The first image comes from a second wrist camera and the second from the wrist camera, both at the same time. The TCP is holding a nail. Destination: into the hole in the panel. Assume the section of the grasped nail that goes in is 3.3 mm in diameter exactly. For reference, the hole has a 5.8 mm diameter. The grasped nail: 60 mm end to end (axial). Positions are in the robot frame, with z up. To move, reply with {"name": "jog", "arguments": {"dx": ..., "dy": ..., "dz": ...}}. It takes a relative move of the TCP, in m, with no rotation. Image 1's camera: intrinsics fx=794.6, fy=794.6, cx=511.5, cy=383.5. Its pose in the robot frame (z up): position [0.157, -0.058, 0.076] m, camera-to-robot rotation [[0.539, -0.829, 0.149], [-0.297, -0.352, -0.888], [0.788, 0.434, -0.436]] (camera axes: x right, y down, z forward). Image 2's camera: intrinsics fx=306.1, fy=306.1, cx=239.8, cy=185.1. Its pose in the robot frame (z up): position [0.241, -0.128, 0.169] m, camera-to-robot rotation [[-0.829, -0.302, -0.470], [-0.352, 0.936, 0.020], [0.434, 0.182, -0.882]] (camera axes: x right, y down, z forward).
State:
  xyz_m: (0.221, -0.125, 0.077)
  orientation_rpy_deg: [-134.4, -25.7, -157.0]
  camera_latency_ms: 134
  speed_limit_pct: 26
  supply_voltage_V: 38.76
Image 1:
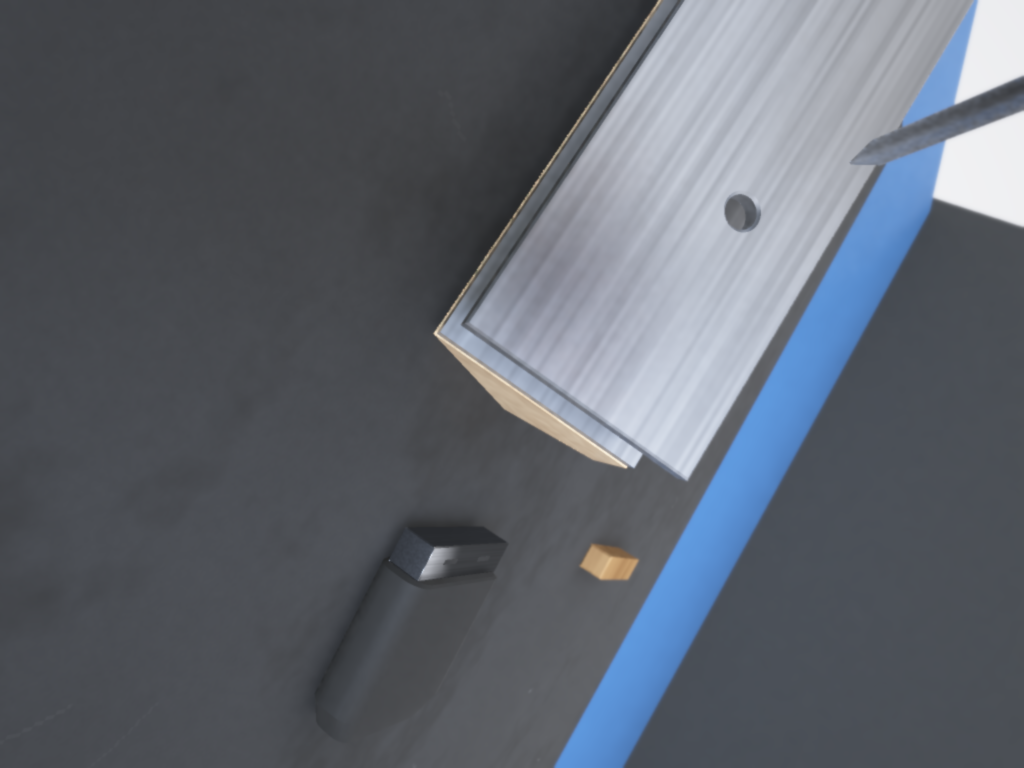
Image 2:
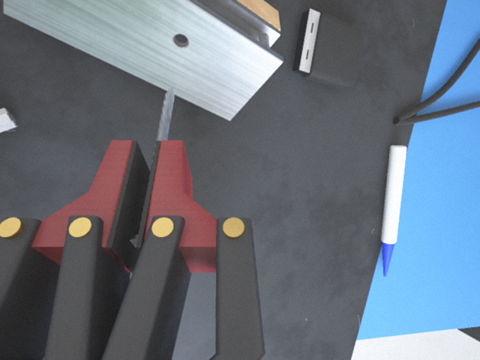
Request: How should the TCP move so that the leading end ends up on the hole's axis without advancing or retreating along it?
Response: {"name": "jog", "arguments": {"dx": 0.000, "dy": -0.001, "dz": 0.001}}
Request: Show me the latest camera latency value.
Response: 134 ms
